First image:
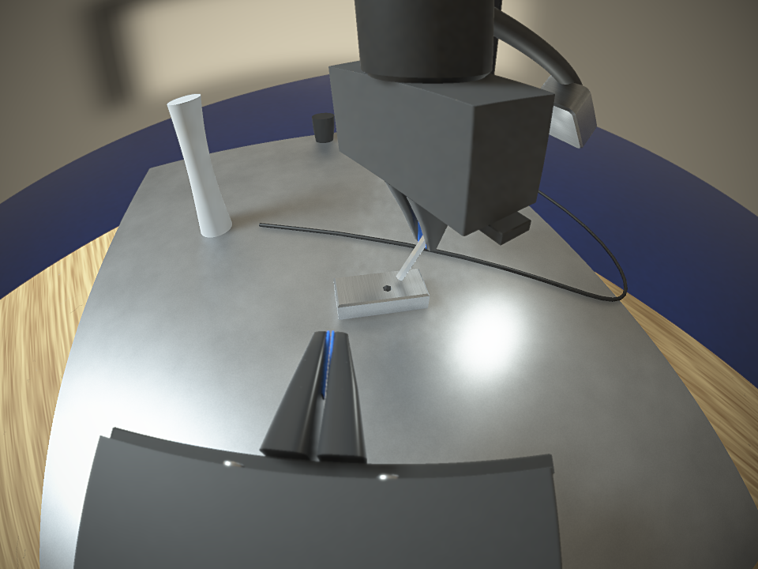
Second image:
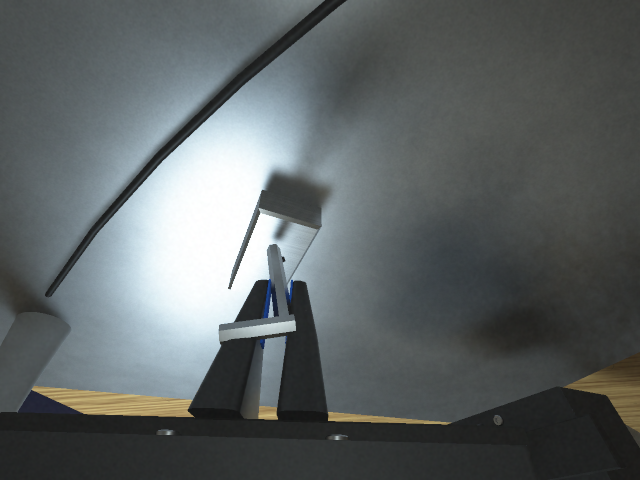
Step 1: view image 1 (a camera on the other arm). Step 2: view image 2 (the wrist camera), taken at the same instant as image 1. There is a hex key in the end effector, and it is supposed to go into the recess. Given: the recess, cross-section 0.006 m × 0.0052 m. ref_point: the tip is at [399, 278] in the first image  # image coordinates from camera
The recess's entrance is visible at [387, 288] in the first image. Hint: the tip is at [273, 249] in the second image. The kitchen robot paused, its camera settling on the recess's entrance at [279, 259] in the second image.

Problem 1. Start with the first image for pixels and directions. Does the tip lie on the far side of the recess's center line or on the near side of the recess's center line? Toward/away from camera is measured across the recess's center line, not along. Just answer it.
far side
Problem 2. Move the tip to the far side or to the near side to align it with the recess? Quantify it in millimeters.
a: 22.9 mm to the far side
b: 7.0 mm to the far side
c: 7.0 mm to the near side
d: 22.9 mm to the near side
c
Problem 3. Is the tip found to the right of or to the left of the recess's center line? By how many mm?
right, 7.2 mm
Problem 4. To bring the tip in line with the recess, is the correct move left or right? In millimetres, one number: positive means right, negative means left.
-7.2
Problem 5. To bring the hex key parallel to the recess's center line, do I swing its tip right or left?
right
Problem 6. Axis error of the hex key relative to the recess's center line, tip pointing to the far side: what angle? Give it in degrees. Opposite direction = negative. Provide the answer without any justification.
-5
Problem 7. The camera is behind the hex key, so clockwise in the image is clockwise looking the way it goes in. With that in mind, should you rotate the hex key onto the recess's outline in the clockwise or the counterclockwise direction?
Rotate it in the clockwise direction.
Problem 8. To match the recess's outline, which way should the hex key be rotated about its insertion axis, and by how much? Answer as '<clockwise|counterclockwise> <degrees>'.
clockwise 22
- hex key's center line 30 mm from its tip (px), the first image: [423, 242]
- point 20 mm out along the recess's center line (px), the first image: [388, 263]
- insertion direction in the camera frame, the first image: [0.00, 0.72, 0.69]
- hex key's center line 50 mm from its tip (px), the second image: [285, 325]
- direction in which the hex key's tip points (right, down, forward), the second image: [-0.19, -0.38, 0.90]
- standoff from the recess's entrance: 2.8 mm
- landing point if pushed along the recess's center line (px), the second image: [273, 244]
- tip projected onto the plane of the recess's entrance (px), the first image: [399, 281]
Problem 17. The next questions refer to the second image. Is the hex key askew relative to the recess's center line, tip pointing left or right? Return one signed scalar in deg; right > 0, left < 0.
-7
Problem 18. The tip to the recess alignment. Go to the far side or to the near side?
far side
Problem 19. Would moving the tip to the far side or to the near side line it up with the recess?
far side
